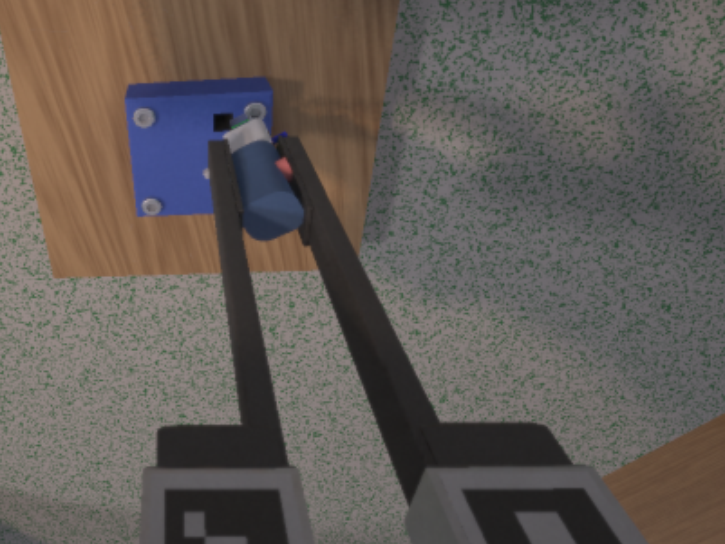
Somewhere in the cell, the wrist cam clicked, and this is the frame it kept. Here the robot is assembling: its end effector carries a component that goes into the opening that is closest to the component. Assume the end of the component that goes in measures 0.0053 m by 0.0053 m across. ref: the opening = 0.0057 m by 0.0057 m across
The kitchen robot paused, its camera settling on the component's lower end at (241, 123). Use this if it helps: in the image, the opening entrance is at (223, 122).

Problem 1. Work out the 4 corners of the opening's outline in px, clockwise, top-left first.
(213, 114), (232, 113), (232, 130), (213, 131)

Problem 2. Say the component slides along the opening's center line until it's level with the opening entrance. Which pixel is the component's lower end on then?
(240, 120)

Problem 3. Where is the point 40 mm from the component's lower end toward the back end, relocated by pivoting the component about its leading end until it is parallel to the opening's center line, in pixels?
(266, 200)

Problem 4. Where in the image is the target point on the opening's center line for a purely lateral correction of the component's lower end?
(223, 125)

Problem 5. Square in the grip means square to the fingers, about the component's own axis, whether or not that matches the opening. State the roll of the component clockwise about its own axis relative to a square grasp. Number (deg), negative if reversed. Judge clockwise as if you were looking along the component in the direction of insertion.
-27

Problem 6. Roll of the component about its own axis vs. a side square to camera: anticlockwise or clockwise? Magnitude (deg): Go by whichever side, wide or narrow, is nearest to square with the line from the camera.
anticlockwise, 11 deg

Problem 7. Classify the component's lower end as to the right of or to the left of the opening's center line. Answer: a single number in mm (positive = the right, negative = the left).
5.1

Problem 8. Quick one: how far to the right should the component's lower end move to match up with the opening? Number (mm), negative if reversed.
-5.1

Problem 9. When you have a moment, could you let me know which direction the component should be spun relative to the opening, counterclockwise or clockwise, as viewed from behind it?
Clockwise

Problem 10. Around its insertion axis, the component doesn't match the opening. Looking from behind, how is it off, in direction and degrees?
Counter-clockwise by 27°
